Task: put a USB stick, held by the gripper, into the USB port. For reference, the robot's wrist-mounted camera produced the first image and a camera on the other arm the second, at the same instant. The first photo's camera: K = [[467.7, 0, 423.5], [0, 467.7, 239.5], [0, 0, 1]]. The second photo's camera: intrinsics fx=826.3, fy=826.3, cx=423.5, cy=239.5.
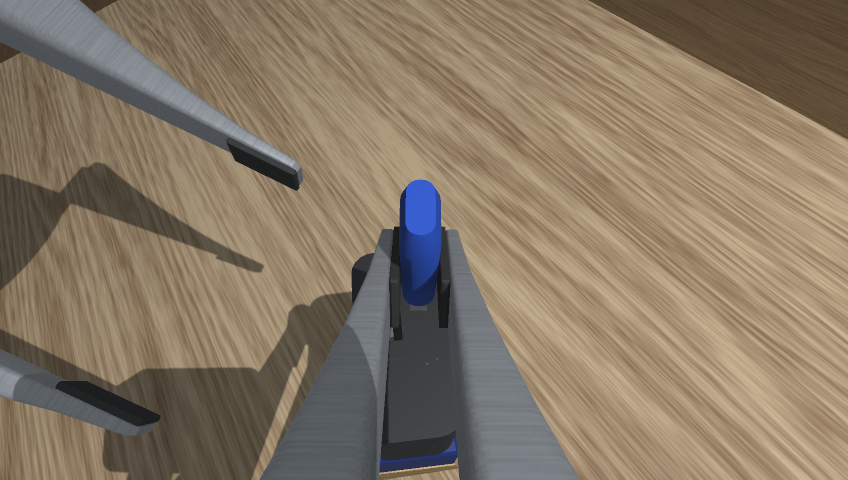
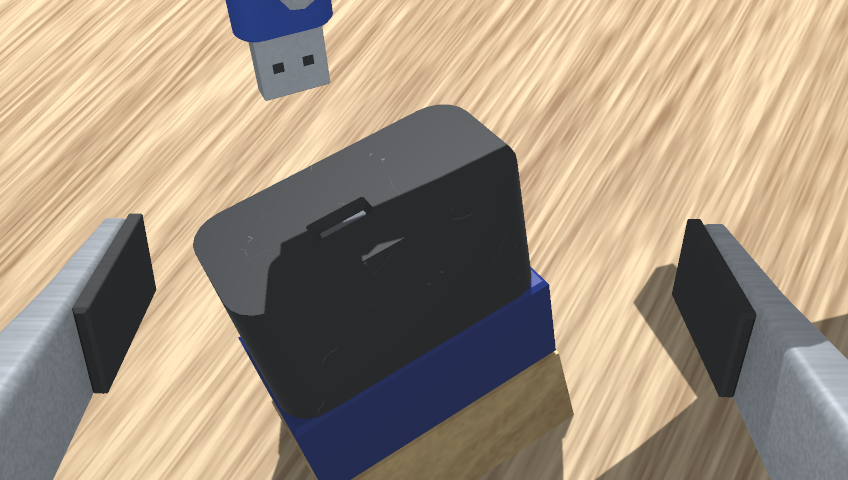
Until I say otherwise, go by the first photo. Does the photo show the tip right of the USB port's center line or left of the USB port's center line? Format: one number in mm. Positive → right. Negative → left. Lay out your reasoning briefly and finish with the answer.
Tip at (418, 289), USB port at (392, 321)
Gap along the axis ≈ 25.6 mm
Pushed straight in, it lands at (417, 325)
Its miss has a component of 24.5 px right
Scale that way ≈ 3.11 px/mm
Offset = 24.5 / 3.11 = 7.9 mm
Final answer: +7.9
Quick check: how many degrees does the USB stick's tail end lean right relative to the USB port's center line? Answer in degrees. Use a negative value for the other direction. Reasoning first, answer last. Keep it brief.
Tip at (418, 289)
30 mm back along its center line: (419, 245)
If it were straight, that would be at (420, 228)
The difference has a component of 1.3 px left
At about 4.57 px/mm, that's 1.3 / 4.57 = 0.3 mm
Its tail end leans asin(0.3 / 30) = 1° that way, so its tip points right
Final answer: -1
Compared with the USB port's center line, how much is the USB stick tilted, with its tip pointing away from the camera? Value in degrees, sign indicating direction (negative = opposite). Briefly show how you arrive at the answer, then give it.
Tip at (418, 289)
30 mm back along its center line: (419, 245)
If it were straight, that would be at (420, 228)
The difference has a component of 15.9 px closer to the camera
At about 3.85 px/mm, that's 15.9 / 3.85 = 4.1 mm
Its tail end leans asin(4.1 / 30) = 8° that way, so its tip points farther from the camera
Final answer: +8
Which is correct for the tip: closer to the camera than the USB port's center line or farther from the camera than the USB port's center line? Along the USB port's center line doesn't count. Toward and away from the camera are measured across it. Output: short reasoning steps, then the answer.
The first photo: tip at (418, 289), USB port at (392, 321)
The second photo: tip at (294, 86), USB port at (340, 218)
Let g be the gap along the axis, d the offset away from the first photo's camera, and s the offset to the right in the first photo
s ≈ 7.9 mm
In the first photo it looks 8.0 mm out along the axis: 0.39 g + 0.92 d - 0.06 s = 8.0
In the second photo it looks 24.4 mm out along the axis: 0.74 g - 0.12 d + 0.66 s = 24.4
Solving: g = 25.7 mm, d = -1.7 mm
Final answer: Closer
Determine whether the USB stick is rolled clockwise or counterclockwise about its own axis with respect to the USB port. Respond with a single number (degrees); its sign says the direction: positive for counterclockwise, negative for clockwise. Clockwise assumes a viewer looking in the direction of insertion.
-7
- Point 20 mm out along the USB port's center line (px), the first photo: (390, 294)
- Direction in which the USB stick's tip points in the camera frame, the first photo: [-0.02, 0.42, 0.91]
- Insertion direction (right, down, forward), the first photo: [-0.02, 0.54, 0.84]
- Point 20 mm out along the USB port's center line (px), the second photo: (311, 137)
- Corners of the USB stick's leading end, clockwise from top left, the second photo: (258, 89), (322, 72), (331, 84), (265, 102)
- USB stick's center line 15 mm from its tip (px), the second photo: (280, 7)
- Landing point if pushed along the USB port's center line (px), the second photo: (331, 192)
